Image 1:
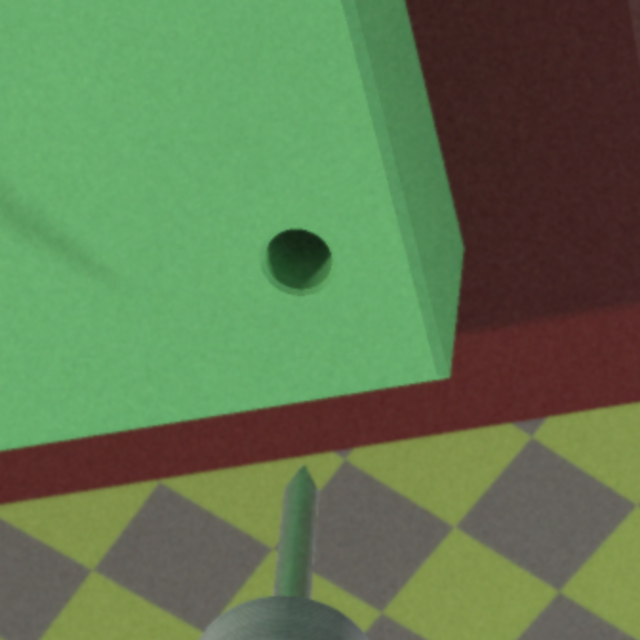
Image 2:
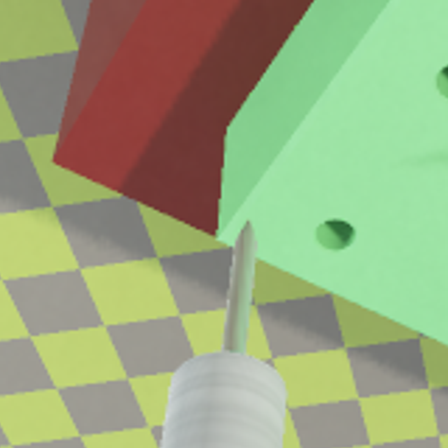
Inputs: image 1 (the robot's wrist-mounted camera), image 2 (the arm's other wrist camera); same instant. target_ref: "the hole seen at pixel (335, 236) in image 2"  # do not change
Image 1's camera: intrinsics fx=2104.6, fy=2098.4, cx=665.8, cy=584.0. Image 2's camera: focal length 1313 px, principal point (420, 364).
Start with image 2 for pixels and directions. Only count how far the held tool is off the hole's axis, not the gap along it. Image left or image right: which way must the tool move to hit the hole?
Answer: Image right
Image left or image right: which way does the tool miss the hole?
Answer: Image left
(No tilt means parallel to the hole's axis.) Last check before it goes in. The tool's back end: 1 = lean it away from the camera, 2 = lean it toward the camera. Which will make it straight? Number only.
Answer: 2
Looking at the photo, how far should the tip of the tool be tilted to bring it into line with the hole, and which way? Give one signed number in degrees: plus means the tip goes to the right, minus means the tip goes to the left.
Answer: -2°
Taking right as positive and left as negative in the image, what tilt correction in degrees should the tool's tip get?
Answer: -2°
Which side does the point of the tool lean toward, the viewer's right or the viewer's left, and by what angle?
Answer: The viewer's right, 2°
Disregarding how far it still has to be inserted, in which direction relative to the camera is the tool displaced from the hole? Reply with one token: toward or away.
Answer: toward
